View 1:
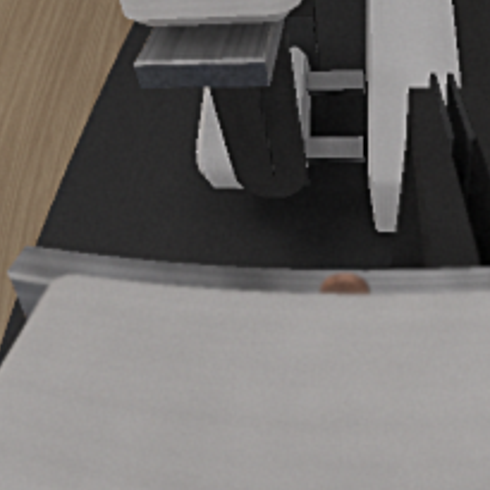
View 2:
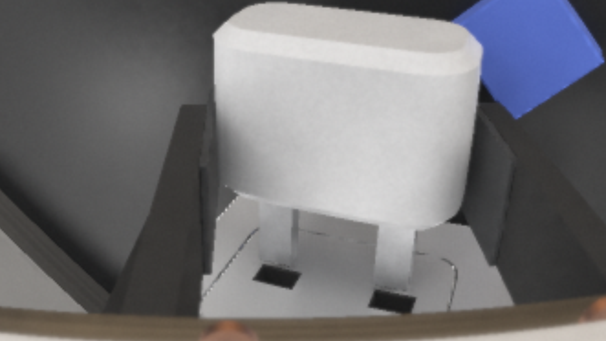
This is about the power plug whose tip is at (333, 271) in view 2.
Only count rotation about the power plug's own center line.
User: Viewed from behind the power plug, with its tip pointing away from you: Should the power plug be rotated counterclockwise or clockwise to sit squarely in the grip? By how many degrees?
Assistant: Counterclockwise, 23 deg
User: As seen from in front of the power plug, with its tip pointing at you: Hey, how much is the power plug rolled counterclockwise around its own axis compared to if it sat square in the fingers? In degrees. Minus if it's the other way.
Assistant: 23
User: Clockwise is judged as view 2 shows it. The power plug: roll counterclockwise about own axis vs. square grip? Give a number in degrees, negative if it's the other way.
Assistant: -23
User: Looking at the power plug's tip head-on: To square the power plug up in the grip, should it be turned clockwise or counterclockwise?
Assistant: Clockwise
